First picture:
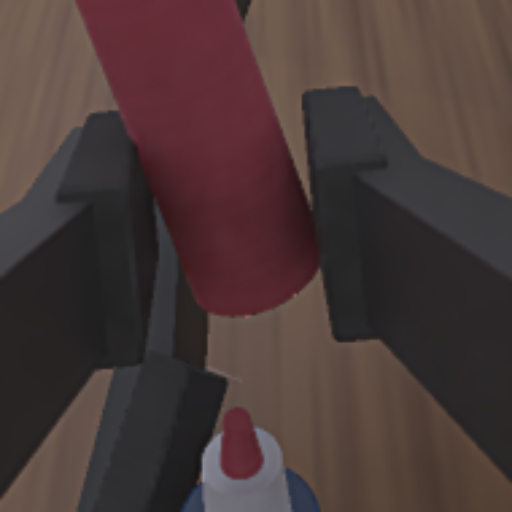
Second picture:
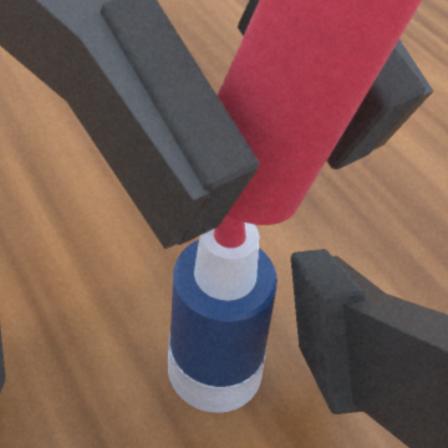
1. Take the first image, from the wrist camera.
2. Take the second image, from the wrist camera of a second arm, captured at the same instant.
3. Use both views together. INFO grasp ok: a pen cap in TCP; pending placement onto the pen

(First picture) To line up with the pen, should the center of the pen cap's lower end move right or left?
left

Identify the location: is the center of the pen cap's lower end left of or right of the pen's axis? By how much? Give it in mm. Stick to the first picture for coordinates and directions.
4.2 mm right

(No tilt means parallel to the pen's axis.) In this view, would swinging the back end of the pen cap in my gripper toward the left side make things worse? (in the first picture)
Yes

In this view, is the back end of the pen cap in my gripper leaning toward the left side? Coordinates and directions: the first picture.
Yes

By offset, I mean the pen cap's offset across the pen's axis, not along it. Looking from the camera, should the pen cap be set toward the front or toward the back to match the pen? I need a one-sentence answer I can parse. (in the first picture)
It should be set toward the front.

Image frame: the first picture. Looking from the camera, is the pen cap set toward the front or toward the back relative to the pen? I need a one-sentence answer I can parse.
It is set toward the back.

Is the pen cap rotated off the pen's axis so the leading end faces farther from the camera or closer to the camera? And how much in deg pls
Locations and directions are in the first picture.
8° closer

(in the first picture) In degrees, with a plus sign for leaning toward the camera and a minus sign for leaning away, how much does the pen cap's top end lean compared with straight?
-8°
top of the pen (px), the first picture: x=236, y=418
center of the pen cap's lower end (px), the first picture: x=259, y=269
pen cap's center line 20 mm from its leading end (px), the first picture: x=197, y=108
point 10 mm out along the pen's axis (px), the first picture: x=227, y=346
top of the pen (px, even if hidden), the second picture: x=232, y=207
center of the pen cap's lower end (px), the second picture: x=244, y=179
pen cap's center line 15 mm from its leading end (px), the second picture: x=290, y=90
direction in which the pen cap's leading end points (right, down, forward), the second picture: [-0.30, 0.75, 0.59]
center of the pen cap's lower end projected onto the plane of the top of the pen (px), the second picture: x=235, y=249
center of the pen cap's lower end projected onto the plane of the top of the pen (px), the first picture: x=269, y=366

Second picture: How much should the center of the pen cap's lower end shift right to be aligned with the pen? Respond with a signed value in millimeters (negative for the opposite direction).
-1.1

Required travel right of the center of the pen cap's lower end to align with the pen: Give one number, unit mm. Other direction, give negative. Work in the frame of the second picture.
-1.1
